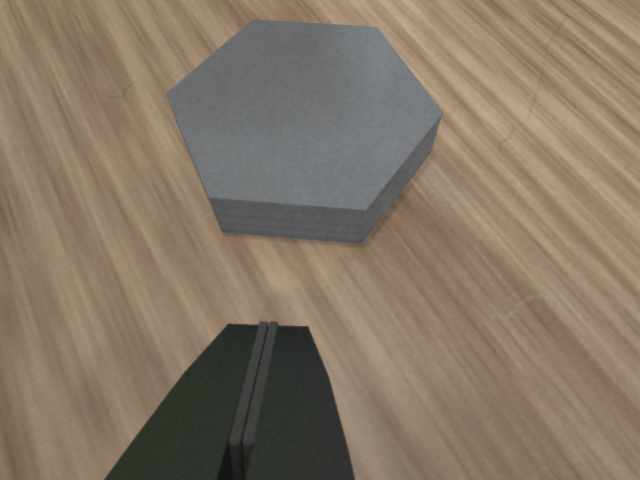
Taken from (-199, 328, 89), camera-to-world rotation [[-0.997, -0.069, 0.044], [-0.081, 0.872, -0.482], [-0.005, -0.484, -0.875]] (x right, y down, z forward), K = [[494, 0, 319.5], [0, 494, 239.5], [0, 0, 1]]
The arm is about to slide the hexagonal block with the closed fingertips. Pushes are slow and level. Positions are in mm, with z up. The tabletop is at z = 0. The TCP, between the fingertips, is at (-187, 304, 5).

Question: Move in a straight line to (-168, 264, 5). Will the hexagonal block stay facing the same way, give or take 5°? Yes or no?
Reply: No

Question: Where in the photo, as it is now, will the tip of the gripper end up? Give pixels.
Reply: (204, 156)

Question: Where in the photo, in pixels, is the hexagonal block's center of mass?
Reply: (303, 124)

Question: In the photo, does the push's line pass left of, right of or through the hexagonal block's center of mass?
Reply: Left of it
